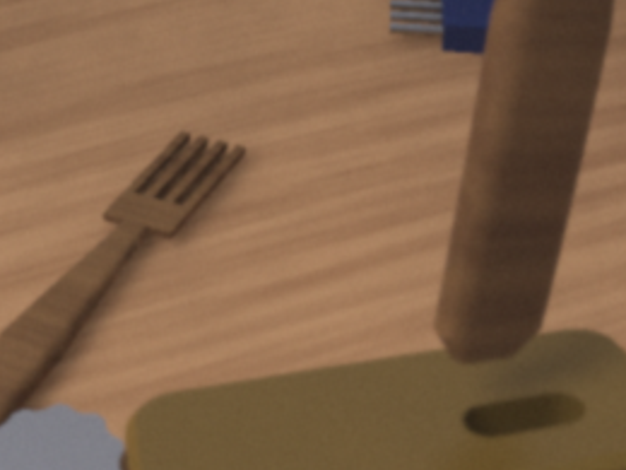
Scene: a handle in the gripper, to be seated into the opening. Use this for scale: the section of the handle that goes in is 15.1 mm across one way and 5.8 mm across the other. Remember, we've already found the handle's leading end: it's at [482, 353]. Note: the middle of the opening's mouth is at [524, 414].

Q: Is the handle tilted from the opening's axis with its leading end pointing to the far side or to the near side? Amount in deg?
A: Near side, 3.5°

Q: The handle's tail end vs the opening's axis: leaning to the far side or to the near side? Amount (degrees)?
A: Far side, 3.5°

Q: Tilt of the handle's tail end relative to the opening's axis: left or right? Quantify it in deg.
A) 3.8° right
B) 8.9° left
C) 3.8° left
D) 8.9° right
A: D

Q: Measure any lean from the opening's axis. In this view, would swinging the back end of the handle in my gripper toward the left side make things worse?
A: No

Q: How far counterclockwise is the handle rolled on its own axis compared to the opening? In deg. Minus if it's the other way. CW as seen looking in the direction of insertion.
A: 13.8

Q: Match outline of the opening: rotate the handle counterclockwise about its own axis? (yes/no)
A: No

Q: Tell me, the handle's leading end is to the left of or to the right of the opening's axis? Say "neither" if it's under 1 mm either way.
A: Left

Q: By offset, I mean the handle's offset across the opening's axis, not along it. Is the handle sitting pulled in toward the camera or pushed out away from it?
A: Pushed out away from the camera, 2 mm.

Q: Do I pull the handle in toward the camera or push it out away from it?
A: Pull it in toward the camera, 2 mm.
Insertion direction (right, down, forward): [0.05, 0.81, 0.58]
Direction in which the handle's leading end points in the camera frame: [-0.11, 0.83, 0.55]

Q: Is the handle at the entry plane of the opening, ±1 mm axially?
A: No
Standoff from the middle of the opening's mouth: 7 mm
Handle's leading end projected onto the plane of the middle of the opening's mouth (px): [480, 402]
